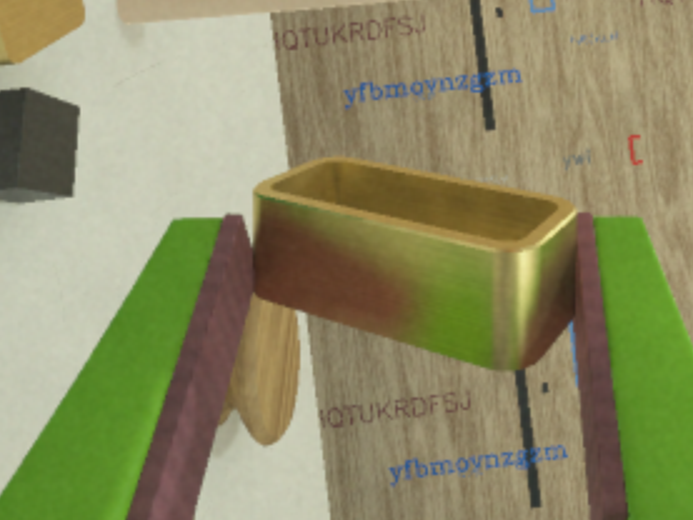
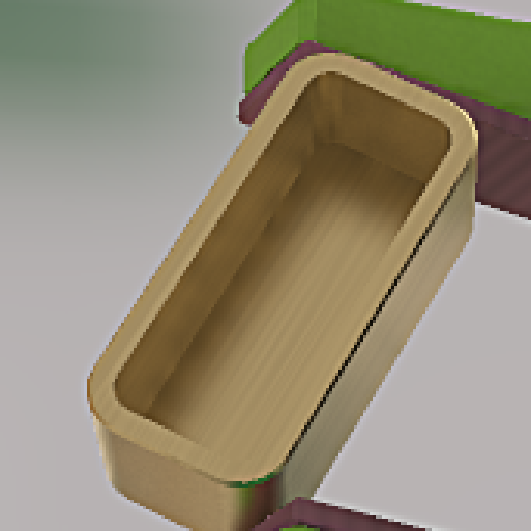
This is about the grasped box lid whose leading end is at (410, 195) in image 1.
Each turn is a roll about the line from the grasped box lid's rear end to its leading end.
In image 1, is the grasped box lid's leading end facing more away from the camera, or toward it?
toward
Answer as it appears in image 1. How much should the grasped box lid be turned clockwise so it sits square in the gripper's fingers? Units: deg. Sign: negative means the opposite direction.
-28
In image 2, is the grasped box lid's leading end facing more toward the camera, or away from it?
toward
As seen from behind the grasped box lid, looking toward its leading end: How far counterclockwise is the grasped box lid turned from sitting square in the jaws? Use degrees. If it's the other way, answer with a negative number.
28
